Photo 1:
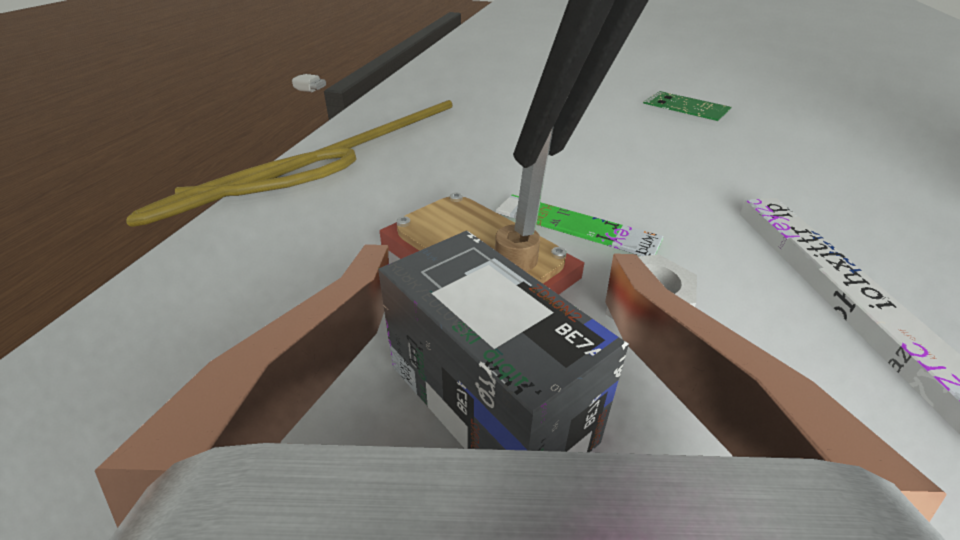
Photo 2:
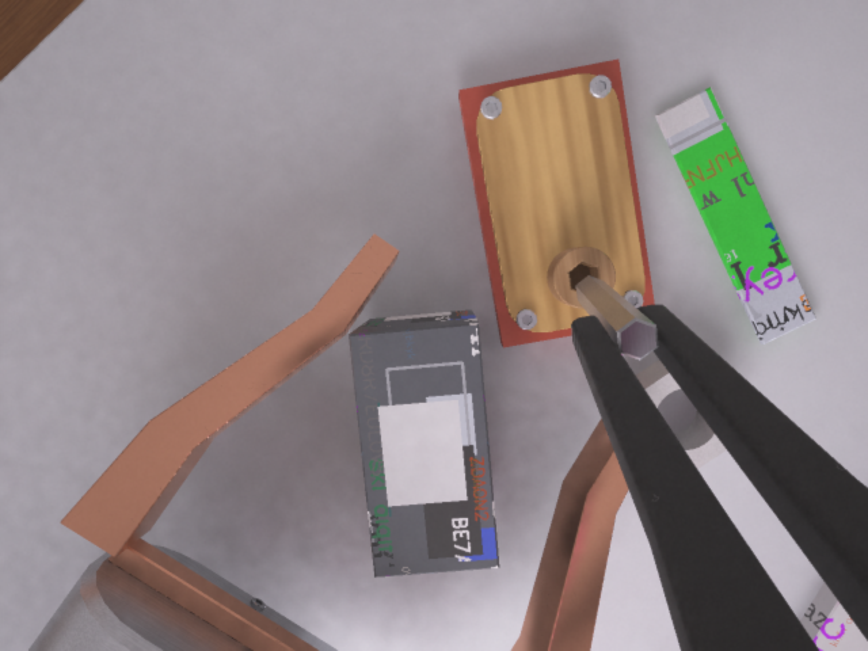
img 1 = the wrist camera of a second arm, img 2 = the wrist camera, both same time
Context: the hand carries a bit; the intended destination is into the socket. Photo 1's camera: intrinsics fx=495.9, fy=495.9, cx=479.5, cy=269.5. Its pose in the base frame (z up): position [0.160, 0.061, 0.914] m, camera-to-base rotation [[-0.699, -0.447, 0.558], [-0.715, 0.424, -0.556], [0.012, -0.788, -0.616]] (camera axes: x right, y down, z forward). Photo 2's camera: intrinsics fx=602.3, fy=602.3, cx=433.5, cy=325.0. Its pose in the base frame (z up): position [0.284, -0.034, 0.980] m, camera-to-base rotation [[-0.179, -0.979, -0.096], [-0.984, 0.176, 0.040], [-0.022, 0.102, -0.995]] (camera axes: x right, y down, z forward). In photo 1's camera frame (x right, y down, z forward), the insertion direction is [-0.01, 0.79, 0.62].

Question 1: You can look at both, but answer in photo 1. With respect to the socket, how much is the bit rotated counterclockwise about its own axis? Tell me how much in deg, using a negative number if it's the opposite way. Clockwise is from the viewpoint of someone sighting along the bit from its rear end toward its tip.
0

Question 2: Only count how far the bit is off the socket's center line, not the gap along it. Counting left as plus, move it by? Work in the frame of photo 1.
2.7 mm

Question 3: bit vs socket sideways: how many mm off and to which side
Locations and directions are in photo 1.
2.7 mm, right

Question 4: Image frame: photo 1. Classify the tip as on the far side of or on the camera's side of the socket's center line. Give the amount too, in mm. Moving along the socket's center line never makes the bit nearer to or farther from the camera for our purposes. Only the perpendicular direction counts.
2.4 mm to the camera's side

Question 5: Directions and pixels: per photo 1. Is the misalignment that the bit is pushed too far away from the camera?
No

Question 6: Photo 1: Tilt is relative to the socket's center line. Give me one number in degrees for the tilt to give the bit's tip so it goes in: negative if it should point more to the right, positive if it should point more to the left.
-3°

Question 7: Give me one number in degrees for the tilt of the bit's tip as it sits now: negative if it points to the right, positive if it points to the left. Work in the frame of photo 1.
+3°

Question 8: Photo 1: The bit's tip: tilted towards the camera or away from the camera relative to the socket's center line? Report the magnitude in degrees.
8° away

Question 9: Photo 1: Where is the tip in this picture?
(524, 229)

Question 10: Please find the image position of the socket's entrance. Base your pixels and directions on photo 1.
(517, 236)

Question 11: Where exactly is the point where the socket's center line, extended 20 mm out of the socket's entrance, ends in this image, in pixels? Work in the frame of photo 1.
(520, 194)

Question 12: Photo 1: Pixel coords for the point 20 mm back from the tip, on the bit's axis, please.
(530, 190)

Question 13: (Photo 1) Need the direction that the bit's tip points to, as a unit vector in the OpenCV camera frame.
[-0.05, 0.69, 0.72]

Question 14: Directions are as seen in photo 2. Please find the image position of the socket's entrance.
(584, 277)

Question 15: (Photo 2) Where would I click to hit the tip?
(590, 290)

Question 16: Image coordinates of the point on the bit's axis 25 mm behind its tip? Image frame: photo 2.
(607, 308)

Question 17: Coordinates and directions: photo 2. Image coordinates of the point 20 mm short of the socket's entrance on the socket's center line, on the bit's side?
(601, 279)

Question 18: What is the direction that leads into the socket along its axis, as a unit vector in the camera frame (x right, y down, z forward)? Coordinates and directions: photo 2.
[0.02, -0.10, 0.99]

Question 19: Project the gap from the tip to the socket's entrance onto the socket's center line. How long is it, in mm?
5.0 mm

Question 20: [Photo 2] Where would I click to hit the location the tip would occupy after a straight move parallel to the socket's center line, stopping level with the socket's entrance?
(586, 289)

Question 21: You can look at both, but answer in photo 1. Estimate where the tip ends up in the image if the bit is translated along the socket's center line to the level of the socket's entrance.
(524, 239)

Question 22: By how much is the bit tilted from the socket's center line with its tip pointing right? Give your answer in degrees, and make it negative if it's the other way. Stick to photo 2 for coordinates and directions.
3

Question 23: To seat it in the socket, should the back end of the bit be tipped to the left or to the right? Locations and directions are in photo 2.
right
